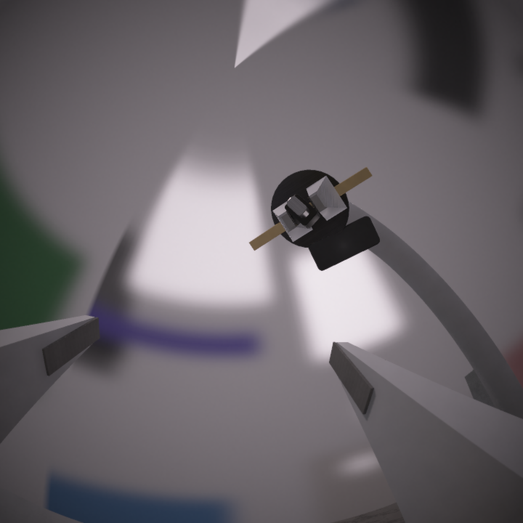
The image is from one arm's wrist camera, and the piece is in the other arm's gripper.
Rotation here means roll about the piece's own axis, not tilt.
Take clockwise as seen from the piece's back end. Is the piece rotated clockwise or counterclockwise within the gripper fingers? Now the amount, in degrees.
16° clockwise
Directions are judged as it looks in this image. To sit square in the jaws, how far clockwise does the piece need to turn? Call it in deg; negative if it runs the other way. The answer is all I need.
16
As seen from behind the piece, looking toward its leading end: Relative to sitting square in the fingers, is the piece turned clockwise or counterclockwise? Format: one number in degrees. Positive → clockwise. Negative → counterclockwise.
16
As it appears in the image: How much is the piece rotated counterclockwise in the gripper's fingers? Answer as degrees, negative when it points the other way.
16
